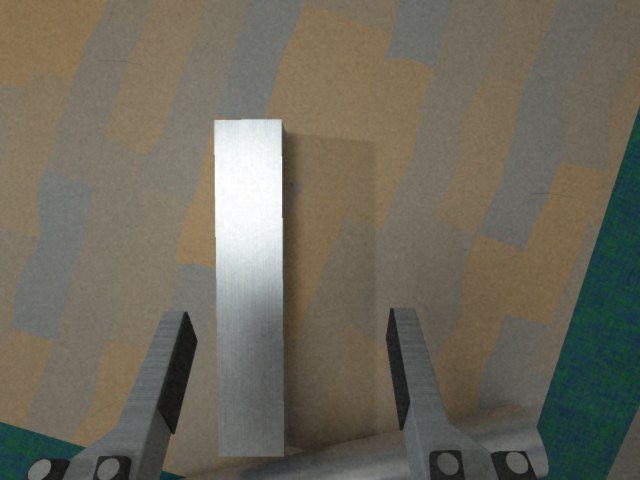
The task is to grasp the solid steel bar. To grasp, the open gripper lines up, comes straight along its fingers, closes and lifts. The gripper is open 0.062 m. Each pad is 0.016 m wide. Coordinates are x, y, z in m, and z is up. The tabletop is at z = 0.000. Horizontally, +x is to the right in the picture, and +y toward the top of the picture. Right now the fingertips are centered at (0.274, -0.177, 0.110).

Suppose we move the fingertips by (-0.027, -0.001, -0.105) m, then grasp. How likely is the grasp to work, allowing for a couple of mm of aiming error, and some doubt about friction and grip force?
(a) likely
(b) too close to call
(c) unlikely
a

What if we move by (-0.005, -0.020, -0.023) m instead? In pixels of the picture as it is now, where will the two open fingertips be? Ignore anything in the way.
(198, 365) and (363, 362)

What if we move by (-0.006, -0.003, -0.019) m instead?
(193, 323) and (363, 320)

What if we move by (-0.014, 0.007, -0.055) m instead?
(197, 283) and (335, 280)

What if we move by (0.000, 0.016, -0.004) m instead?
(196, 273) and (385, 270)

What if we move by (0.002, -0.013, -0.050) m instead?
(231, 328) and (372, 325)

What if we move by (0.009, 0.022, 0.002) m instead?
(217, 257) and (416, 253)

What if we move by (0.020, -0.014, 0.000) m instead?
(255, 368) and (449, 365)
